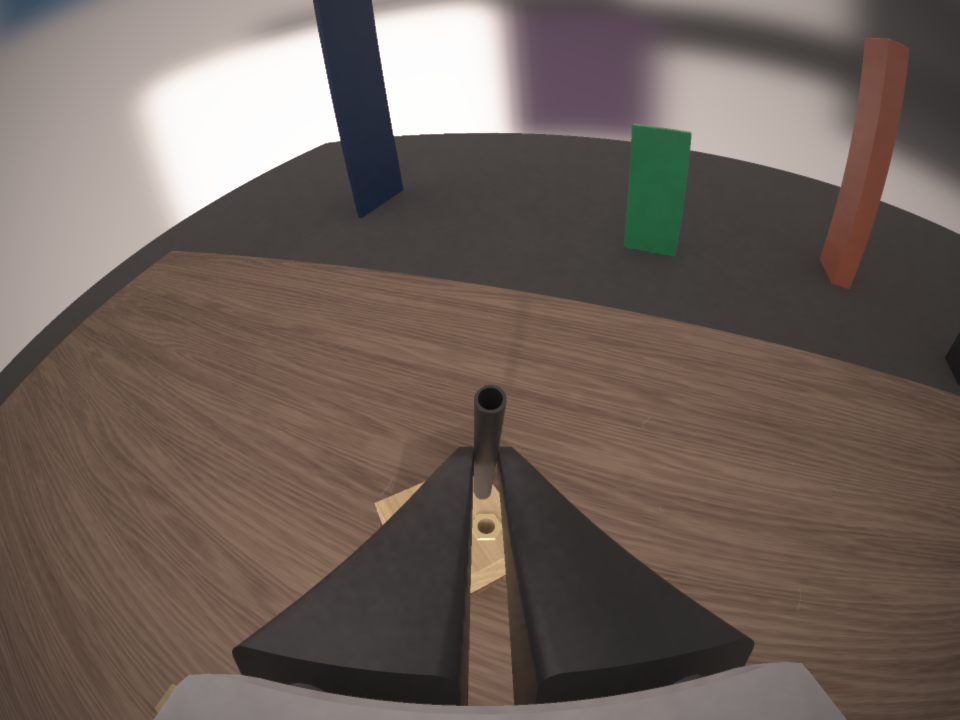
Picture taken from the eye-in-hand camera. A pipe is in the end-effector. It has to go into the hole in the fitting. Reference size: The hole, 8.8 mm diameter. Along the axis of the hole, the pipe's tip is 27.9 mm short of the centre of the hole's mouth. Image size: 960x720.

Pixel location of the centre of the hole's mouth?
(486, 526)
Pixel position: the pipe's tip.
(482, 491)
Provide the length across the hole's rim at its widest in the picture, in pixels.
18 px
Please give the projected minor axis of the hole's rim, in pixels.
15 px
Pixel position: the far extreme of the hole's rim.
(486, 518)
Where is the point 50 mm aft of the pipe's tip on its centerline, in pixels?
(485, 458)
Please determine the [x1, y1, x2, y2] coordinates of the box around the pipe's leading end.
[474, 483, 491, 499]
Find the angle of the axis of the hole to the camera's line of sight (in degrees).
29°
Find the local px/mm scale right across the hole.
2.0
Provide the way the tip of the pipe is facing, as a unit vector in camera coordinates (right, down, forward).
[-0.01, 0.51, 0.86]
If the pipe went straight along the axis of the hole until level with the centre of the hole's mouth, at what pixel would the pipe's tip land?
(482, 521)
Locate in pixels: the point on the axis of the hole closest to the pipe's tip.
(487, 496)
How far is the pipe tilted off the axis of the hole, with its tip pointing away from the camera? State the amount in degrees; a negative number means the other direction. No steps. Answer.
20
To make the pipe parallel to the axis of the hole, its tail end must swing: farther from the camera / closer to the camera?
farther
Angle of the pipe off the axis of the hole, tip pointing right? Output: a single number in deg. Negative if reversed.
-1
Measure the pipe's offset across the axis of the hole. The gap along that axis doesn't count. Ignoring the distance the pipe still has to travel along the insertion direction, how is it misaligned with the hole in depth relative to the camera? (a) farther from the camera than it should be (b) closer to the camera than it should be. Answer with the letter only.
a
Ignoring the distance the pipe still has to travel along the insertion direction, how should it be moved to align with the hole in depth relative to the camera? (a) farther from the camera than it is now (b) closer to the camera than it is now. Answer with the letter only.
b
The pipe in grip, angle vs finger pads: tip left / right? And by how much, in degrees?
left, 1°
